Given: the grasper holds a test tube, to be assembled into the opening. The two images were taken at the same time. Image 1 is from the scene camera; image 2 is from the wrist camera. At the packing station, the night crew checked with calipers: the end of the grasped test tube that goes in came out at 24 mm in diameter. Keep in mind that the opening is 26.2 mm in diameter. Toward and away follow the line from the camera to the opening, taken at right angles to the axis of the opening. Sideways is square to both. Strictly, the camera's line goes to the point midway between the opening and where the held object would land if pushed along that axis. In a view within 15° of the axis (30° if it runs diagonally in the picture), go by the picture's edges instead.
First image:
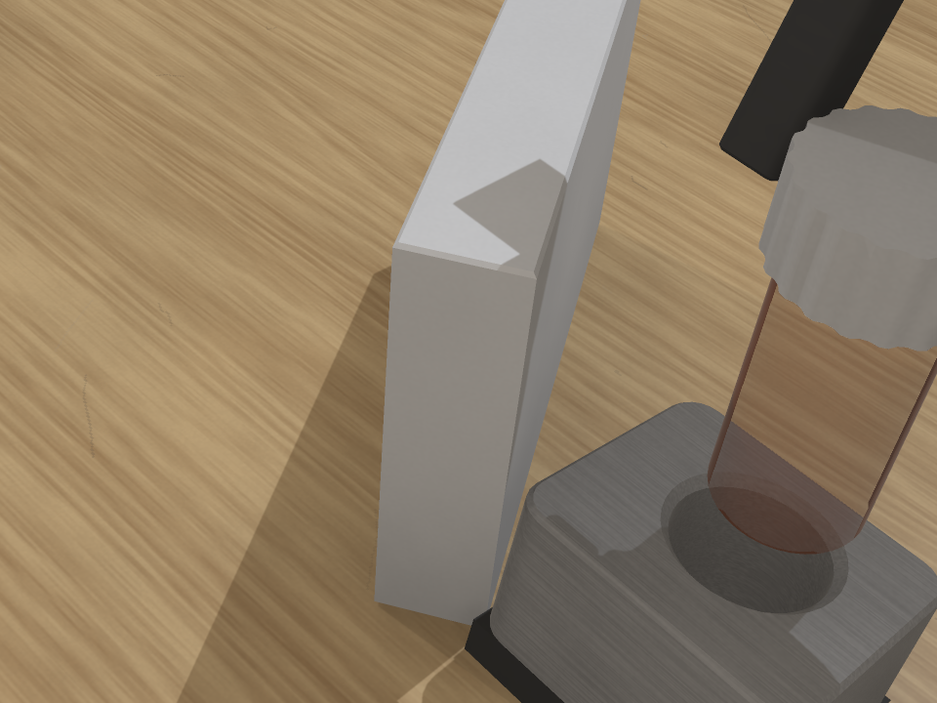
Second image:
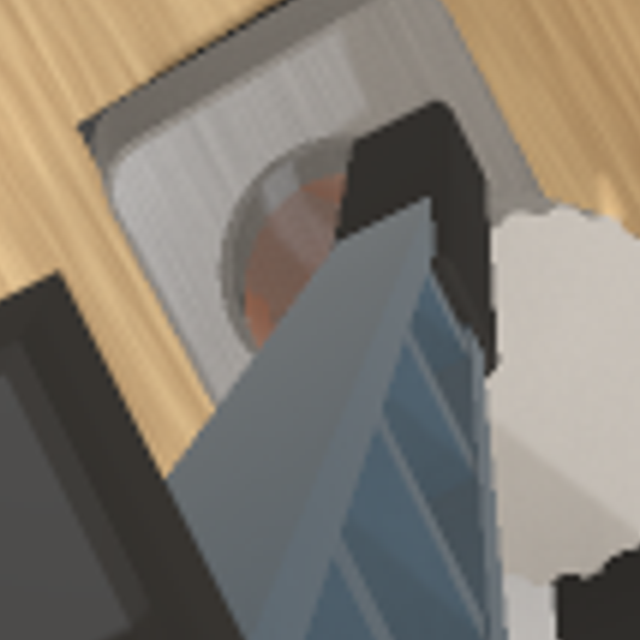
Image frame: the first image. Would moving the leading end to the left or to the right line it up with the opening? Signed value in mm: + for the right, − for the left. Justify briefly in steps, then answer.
Leading end at (785, 493), opening at (754, 539)
Gap along the axis ≈ 10.0 mm
Pushed straight in, it lands at (764, 539)
Its miss has a component of 9.1 px to the right
Scale that way ≈ 6.74 px/mm
Offset = 9.1 / 6.74 = 1.4 mm
So: -1.4
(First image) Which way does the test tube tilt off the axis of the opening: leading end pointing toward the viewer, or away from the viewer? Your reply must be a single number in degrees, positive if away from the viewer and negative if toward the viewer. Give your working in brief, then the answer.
If it were straight, the test tube would be seen about 52° from end-on
It's seen about 43° from end-on
Its back end leans 52 - 43 = 9° toward the viewer, so its leading end points away from the viewer
So: 9
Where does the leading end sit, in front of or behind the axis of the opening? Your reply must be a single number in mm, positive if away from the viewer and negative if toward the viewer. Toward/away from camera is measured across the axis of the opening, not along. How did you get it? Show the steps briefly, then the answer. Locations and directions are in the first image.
The first image: leading end at (785, 493), opening at (754, 539)
The second image: leading end at (344, 282), opening at (343, 261)
Let g be the gap along the axis, d the offset away from the first image's camera, and s the offset to the right in the first image
s ≈ 1.4 mm
In the first image it looks 8.2 mm out along the axis: 0.76 g + 0.65 d = 8.2
In the second image it looks -1.2 mm across the axis (right is positive): -0.98 d - 0.19 s = -1.2
Solving: g = 10.0 mm, d = 1.0 mm
So: 1.0
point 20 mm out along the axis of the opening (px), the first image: (798, 443)
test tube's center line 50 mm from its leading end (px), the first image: (890, 233)
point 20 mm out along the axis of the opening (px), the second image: (376, 306)
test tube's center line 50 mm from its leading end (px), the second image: (514, 371)
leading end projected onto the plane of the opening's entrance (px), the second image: (329, 260)
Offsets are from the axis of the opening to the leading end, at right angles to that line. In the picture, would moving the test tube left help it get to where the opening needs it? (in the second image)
No
